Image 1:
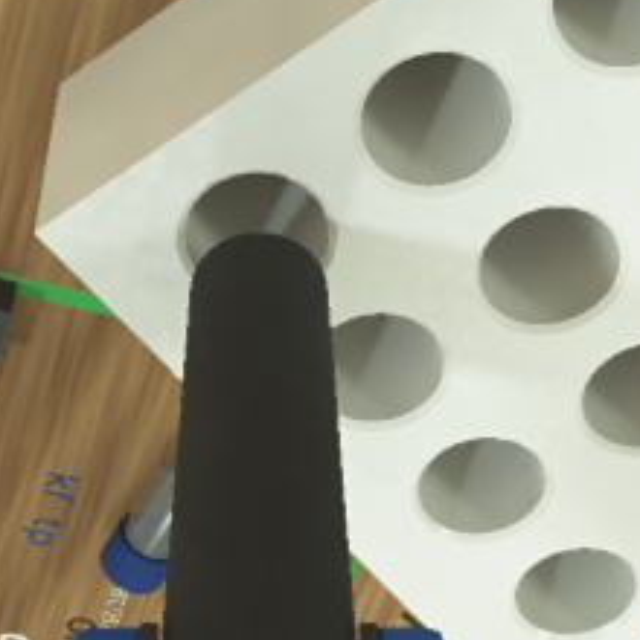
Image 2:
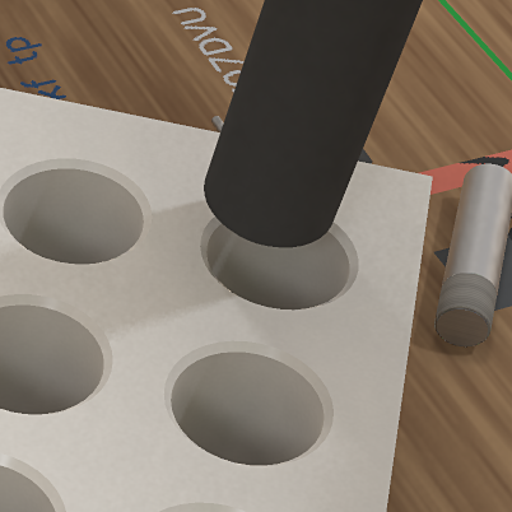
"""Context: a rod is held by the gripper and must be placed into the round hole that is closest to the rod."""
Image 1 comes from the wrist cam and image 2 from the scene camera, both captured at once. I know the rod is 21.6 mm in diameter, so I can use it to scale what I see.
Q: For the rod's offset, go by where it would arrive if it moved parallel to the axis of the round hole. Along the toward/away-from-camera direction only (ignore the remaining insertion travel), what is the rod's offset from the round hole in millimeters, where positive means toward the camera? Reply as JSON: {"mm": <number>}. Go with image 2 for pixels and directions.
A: {"mm": -3}

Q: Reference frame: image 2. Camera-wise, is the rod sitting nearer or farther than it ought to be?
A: farther

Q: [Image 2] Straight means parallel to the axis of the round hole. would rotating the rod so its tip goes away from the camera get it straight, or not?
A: no

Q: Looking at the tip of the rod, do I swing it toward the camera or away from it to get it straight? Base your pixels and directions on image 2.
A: Toward

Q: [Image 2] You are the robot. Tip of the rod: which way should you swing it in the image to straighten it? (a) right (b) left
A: a

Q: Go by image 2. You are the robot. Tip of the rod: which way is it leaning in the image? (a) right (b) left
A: b

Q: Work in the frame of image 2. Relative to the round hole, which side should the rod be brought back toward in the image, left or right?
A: Right
